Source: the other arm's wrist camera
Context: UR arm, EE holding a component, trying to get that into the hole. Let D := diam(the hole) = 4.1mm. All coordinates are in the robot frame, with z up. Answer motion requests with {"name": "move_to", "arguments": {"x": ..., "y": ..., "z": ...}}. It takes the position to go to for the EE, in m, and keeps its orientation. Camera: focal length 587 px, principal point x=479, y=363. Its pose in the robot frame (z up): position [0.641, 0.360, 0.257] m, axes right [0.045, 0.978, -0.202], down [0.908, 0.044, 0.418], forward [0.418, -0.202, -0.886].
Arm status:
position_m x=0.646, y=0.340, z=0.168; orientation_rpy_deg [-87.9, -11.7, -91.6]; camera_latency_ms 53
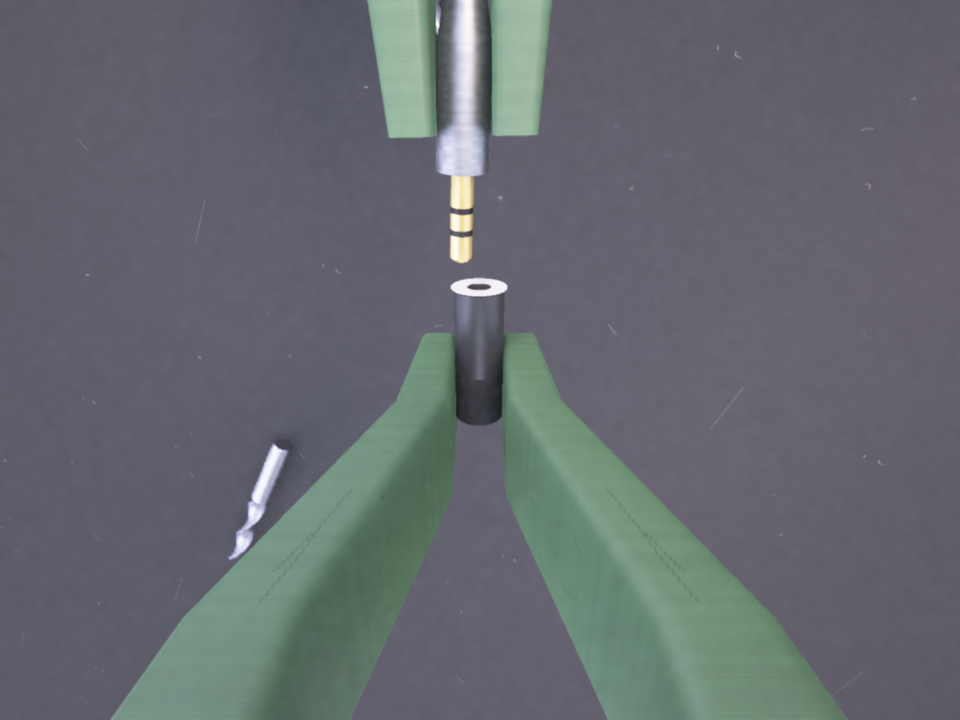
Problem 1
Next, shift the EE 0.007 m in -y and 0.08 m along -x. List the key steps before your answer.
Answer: Now at x=0.646, y=0.340, z=0.168
Move by x=-0.080, y=-0.007, z=0.000
x: 0.646 - 0.080 = 0.566
y: 0.340 - 0.007 = 0.333
z: 0.168 + 0.000 = 0.168
Answer: {"name": "move_to", "arguments": {"x": 0.566, "y": 0.333, "z": 0.168}}
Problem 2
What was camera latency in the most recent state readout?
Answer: 53 ms
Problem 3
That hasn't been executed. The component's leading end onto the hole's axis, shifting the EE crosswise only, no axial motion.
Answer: {"name": "move_to", "arguments": {"x": 0.646, "y": 0.343, "z": 0.168}}
